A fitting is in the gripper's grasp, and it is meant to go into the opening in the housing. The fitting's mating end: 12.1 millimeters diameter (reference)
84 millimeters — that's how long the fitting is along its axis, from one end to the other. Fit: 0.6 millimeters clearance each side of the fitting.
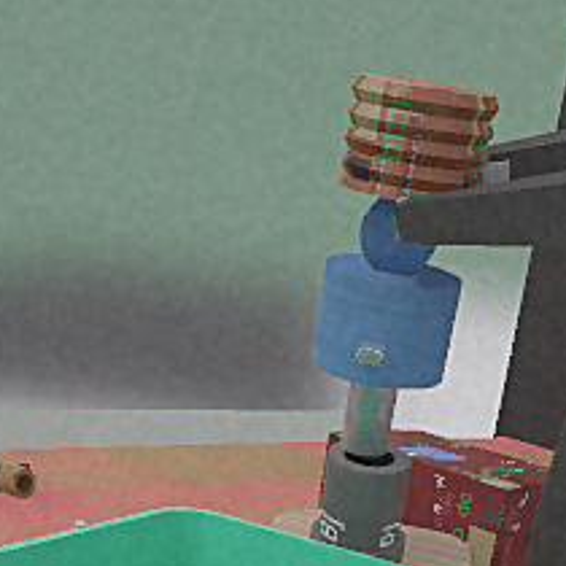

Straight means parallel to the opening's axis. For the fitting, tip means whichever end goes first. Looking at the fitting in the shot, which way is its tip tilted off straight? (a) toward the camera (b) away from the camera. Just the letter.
a

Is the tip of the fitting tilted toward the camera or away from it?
toward

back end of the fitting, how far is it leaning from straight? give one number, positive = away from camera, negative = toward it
+2°

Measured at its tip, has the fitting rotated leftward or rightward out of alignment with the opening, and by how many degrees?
Leftward, 2°

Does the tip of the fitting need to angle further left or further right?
Further right

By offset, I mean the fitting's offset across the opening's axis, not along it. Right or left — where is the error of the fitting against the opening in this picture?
Left

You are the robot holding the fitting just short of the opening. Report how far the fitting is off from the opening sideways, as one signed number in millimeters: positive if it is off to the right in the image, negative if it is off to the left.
-1.8 mm

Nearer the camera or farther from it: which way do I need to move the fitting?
Nearer the camera.

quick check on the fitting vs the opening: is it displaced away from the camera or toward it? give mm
away from the camera, 3.4 mm
